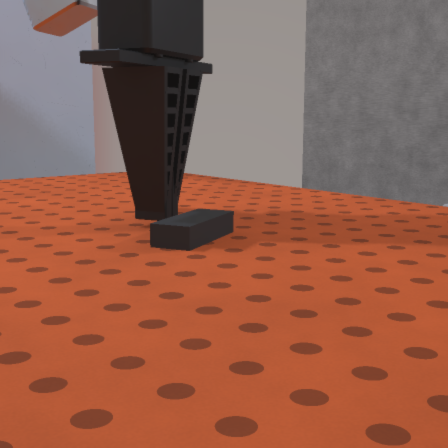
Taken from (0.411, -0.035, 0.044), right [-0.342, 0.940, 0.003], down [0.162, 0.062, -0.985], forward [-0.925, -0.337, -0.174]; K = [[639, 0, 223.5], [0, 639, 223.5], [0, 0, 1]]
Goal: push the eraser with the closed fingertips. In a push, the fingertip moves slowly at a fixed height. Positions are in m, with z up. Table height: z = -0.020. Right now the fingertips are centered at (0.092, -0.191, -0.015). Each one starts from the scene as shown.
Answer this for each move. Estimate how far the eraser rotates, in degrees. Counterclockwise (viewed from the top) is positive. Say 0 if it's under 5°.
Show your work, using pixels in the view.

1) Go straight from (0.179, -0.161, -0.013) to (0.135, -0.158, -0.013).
Center of mass: (194, 228)
Path: (130, 249) to (179, 231)
The line of the push goes through the center of mass.
That leaves almost no lever to turn it.
Answer: 0

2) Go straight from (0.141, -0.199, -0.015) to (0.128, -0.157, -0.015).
Center of mass: (194, 228)
Path: (99, 231) to (187, 232)
Looking along the push, its line passes 0.010 m right of the center of mass.
Pushing on the right turns it counterclockwise.
Answer: 36

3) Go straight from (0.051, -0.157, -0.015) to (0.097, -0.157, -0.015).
Center of mass: (194, 228)
Path: (238, 210) to (210, 223)
The line of the push goes through the center of mass.
That leaves almost no lever to turn it.
Answer: 0

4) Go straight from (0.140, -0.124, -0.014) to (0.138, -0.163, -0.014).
Center of mass: (194, 228)
Path: (243, 240) to (167, 233)
Looking along the push, its line passes 0.020 m left of the center of mass.
Pushing on the left turns it clockwise.
Answer: -42

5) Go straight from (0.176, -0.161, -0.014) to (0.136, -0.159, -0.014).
Center of mass: (194, 228)
Path: (134, 250) to (177, 234)
The line of the push goes through the center of mass.
That leaves almost no lever to turn it.
Answer: 0

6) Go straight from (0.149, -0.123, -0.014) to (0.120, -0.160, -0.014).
Center of mass: (194, 228)
Path: (238, 244) to (188, 228)
Looking along the push, its line passes 0.003 m left of the center of mass.
The fingertip meets that side 34° from head-on, so it slides along it, and the force ends up left of the center of mass.
That turns it clockwise.
Answer: -25

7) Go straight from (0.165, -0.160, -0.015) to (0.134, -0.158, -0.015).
Center of mass: (194, 228)
Path: (147, 247) to (179, 235)
The line of the push goes through the center of mass.
That leaves almost no lever to turn it.
Answer: 0

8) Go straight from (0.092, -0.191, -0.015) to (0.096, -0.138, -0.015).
Center of mass: (194, 228)
Path: (156, 218) to (244, 225)
Looking along the push, its line passes 0.024 m left of the center of mass.
Pushing on the left turns it clockwise.
Answer: -56
